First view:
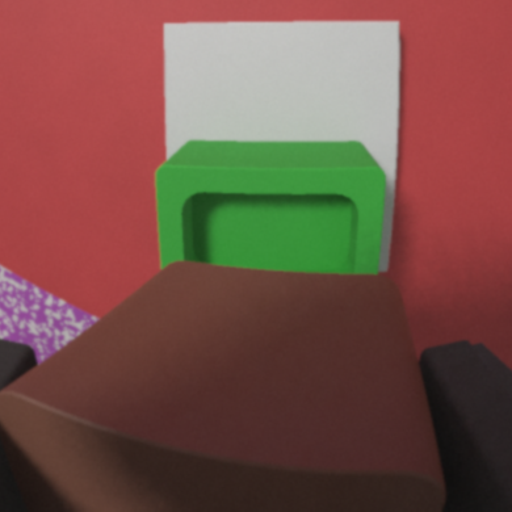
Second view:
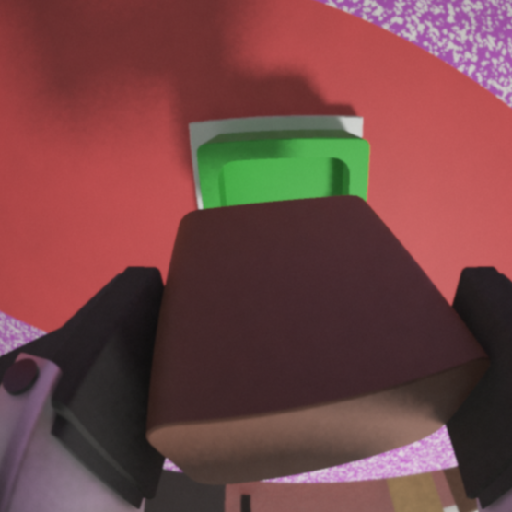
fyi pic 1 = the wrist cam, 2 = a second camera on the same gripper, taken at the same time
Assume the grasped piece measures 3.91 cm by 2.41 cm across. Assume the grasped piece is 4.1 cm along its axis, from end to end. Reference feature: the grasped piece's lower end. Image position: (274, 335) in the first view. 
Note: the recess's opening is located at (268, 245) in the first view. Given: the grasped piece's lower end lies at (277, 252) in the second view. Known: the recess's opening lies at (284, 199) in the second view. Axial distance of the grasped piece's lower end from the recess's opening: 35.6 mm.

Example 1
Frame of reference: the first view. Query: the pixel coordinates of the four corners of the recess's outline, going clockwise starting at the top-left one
(180, 190), (359, 193), (352, 290), (185, 286)
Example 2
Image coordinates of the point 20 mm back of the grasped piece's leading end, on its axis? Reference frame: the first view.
(246, 408)
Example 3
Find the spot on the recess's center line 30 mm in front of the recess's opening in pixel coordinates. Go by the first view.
(260, 316)
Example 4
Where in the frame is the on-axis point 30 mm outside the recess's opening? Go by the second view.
(288, 239)
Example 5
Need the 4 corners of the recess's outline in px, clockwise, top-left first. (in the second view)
(216, 162), (350, 157), (347, 233), (224, 239)
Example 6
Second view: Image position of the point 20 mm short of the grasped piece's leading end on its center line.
(296, 322)
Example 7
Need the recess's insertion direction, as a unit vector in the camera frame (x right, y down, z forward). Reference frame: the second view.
[-0.10, -0.48, 0.87]
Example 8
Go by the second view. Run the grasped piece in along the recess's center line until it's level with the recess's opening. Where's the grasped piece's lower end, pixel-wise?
(277, 199)
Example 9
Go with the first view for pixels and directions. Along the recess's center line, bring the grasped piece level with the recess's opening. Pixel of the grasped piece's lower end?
(279, 245)
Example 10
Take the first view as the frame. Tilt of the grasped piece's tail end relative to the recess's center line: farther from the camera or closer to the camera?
closer
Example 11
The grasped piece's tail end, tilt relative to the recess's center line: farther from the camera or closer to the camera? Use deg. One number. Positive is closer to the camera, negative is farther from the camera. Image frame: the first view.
7
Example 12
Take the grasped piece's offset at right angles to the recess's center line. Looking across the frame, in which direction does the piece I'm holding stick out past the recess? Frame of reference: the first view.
To the right.
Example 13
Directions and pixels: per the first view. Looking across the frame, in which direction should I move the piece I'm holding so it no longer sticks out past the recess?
To the left.
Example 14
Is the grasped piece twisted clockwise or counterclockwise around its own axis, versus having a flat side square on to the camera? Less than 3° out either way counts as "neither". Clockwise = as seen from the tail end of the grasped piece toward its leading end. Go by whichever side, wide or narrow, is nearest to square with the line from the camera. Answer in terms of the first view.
counterclockwise
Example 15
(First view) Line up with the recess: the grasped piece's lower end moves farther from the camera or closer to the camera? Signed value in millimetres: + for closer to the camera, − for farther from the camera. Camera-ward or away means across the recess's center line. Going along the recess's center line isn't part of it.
0
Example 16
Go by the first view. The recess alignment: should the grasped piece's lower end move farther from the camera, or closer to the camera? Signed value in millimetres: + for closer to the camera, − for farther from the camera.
0
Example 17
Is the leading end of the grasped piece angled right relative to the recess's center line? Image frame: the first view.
yes
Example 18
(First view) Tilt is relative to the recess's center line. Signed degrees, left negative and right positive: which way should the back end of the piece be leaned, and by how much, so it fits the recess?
+8°
